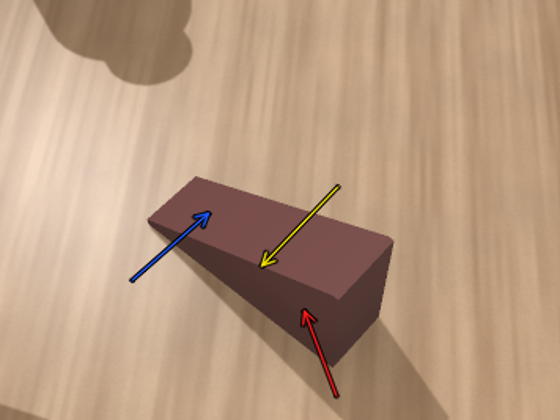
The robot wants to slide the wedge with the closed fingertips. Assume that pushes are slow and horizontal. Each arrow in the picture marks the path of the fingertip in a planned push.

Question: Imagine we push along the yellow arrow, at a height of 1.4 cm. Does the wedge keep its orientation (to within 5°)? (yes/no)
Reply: no
